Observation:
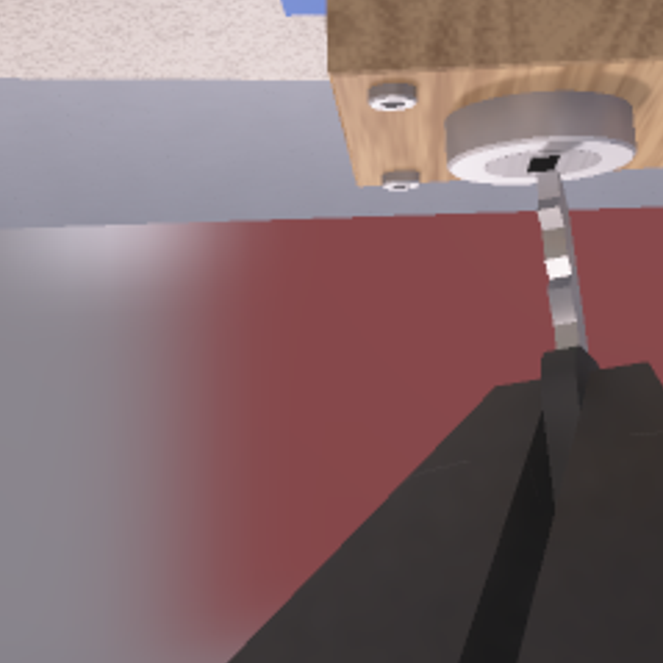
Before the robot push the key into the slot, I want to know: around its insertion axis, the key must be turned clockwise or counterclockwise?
Clockwise

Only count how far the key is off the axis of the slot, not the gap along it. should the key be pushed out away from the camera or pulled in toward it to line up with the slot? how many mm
pushed out away from the camera, 3 mm

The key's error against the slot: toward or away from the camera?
Toward

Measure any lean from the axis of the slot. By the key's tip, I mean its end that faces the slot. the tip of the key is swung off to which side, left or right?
left

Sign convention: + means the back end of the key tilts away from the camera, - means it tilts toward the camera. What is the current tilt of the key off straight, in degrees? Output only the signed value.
-6.1

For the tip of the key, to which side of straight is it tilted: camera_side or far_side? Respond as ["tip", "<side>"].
["tip", "far_side"]
